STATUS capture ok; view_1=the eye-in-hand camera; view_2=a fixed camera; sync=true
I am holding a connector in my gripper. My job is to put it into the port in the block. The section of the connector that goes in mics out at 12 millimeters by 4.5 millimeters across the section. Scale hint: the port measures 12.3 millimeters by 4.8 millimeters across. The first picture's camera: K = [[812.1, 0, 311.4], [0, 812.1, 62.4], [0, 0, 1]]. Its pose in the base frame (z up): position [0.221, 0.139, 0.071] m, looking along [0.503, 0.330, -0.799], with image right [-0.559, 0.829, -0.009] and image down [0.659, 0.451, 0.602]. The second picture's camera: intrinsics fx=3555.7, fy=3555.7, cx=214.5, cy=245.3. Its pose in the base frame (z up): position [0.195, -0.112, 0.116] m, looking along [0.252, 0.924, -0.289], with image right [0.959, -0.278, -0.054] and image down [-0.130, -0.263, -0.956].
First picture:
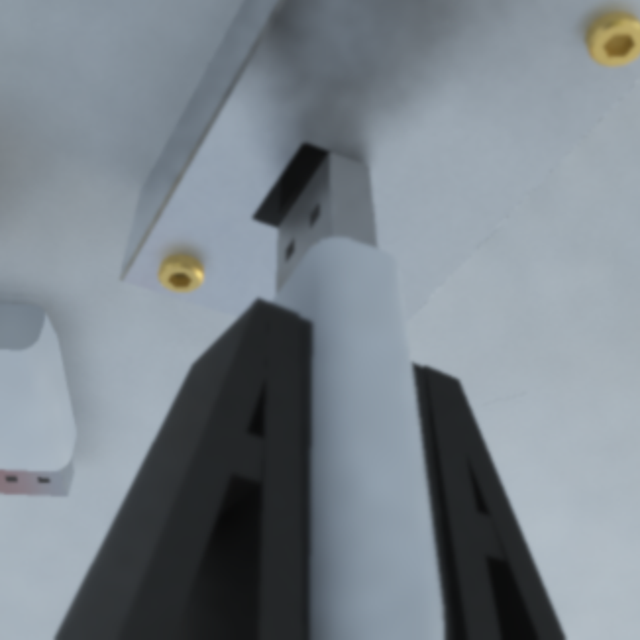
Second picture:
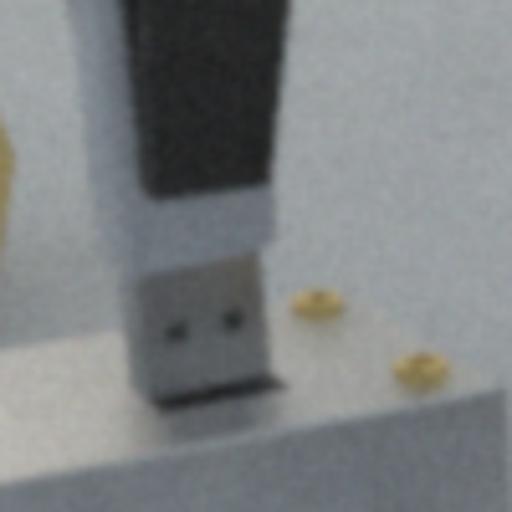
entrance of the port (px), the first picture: (297,189)
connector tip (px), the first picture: (322,197)
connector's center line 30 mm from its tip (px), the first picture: (331,501)
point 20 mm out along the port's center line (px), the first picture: (291,369)
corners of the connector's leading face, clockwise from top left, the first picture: (329,149), (370,165), (315,241), (276,228)
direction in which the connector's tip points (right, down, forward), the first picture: [-0.01, -0.57, 0.82]
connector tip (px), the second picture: (200,381)
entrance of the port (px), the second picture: (217,392)
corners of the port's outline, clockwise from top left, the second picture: (141,397), (270,372), (293,388), (162,413)
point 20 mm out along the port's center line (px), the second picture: (204,171)
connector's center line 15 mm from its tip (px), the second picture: (185,218)
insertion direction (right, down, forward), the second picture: [0.05, 0.96, 0.29]
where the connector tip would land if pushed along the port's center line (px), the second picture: (201,385)
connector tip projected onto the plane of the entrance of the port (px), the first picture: (322,195)
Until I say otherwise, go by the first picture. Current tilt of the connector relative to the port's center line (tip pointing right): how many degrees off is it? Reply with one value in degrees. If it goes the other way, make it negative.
-1
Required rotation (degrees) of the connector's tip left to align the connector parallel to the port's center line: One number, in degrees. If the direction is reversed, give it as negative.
-1
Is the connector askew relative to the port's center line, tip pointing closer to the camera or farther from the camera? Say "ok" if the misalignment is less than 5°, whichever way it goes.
ok
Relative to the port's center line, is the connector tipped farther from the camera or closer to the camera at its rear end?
closer
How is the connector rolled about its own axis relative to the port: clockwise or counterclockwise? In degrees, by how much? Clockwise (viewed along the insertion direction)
0°
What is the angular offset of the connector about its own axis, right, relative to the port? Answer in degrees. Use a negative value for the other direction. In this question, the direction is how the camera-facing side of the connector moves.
0
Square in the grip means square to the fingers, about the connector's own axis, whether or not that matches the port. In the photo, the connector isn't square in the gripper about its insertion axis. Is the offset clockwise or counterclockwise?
Counterclockwise
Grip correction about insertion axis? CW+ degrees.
+7°
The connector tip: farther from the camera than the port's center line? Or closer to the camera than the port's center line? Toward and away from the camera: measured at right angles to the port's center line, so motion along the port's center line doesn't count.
farther
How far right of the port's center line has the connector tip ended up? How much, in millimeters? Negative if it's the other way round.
3
